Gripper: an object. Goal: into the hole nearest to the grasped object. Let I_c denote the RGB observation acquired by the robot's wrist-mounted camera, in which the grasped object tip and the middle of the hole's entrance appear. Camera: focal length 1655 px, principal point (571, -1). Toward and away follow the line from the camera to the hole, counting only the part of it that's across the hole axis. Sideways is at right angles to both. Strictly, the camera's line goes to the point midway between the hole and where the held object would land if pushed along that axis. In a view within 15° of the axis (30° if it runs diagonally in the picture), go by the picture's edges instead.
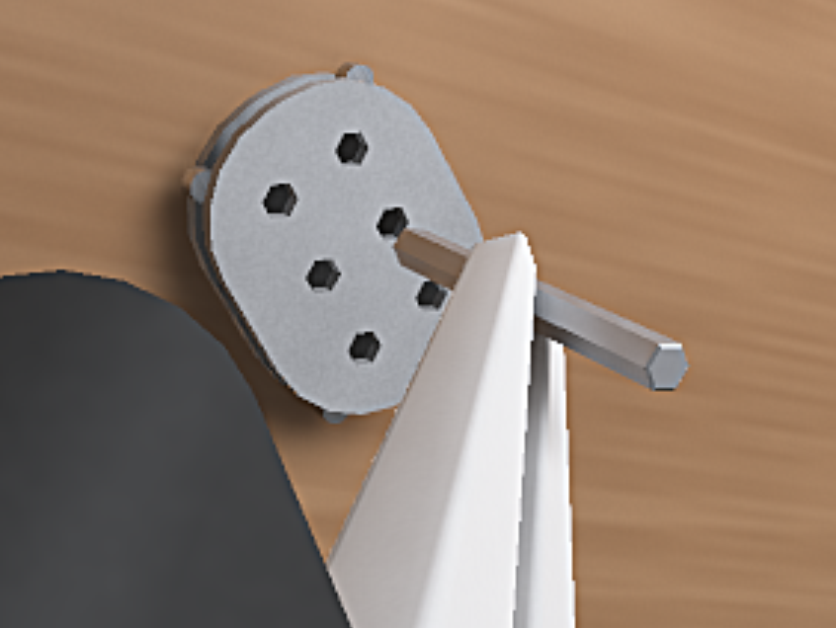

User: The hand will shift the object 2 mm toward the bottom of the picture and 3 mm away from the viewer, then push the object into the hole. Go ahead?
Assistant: No. Tilt the object's tail end 2.9° away from the viewer, pivoting on its tip. Turn it 7.6° anticlockwise, as seen from its tail end. Then make that move, and push it straight in.
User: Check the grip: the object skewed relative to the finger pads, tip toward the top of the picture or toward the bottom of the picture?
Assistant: down
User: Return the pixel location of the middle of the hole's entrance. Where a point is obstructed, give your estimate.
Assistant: (280, 200)
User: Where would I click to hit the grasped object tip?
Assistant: (410, 246)
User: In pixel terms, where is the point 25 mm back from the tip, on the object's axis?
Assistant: (504, 290)
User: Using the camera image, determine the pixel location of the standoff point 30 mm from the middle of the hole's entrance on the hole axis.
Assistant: (371, 244)
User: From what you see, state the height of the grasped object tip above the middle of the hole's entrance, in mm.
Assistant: 44 mm
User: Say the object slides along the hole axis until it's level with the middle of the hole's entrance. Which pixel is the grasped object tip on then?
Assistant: (270, 181)
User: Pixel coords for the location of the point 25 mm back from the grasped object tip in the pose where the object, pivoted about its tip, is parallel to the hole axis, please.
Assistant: (513, 294)
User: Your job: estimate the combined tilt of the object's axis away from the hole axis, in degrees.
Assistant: 3.0°
